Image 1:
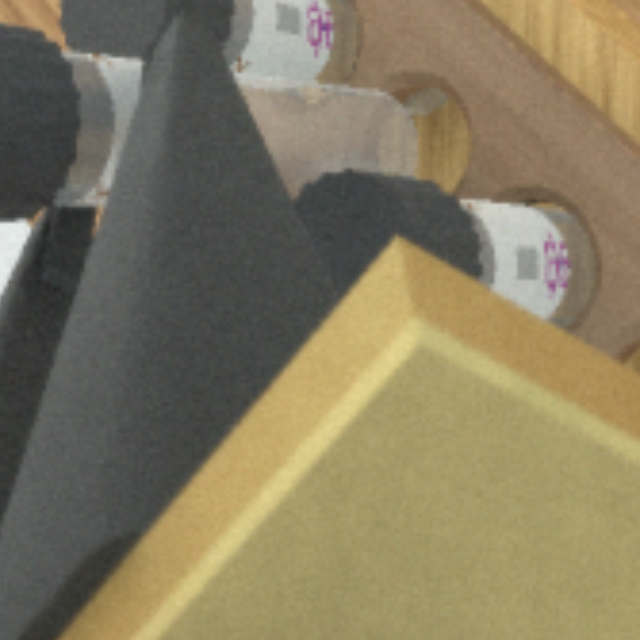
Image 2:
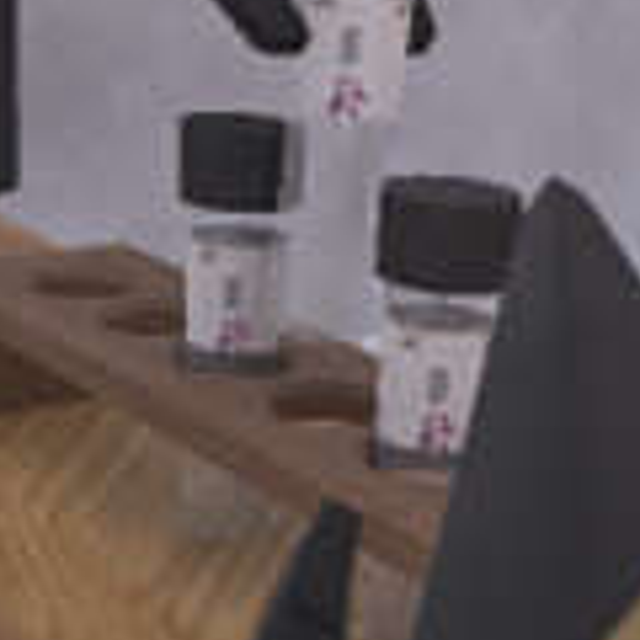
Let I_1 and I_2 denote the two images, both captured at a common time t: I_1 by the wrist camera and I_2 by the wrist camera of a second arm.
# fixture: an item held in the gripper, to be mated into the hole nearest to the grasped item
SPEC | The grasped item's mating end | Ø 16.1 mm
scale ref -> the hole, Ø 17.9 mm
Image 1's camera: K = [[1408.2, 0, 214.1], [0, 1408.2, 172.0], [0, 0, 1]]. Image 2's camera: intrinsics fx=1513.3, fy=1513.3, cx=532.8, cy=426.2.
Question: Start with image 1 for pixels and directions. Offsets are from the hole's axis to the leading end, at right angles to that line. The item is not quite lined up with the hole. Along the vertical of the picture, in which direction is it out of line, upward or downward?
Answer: Downward
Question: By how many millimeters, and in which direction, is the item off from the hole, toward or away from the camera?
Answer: 2.3 mm toward the camera
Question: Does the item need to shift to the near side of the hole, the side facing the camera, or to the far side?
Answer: far
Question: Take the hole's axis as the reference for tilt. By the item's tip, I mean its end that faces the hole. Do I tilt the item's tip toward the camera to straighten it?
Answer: No.
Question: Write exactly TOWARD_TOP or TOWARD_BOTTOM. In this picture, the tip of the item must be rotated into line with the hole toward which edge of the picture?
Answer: TOWARD_BOTTOM
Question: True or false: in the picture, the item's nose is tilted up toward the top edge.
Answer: True
